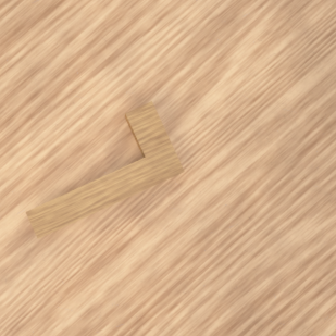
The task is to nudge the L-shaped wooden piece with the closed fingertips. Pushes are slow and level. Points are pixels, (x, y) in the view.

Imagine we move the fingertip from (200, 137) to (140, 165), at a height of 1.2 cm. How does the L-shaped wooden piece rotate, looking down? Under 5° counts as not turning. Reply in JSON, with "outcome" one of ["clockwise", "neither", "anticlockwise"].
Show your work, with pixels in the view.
In the view, it goes mostly left.
The center of mass is at (115, 177).
The push's line passes through the center of mass.
Pushing left, through the center of mass, slides it with almost no turn.
Answer: {"outcome": "neither"}
